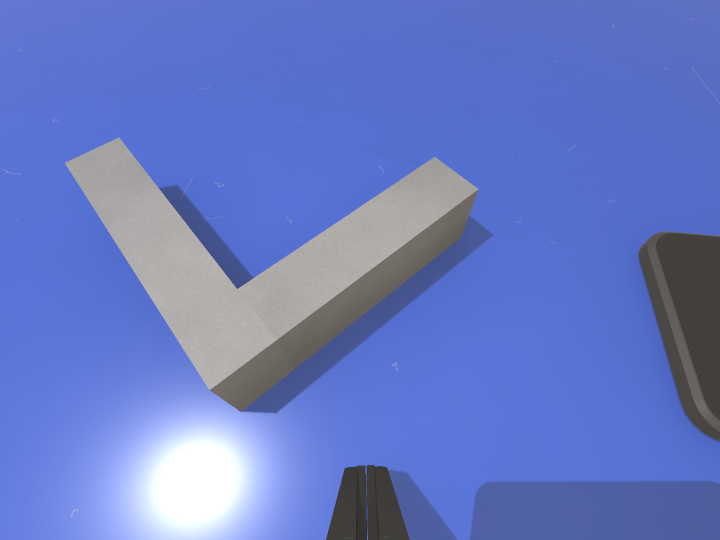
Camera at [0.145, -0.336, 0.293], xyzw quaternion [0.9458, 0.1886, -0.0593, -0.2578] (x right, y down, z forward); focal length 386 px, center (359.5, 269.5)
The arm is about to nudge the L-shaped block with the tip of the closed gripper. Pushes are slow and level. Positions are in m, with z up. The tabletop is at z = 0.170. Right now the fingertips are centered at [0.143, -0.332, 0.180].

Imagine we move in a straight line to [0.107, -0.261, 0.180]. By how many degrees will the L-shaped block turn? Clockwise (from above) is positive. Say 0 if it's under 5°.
-25
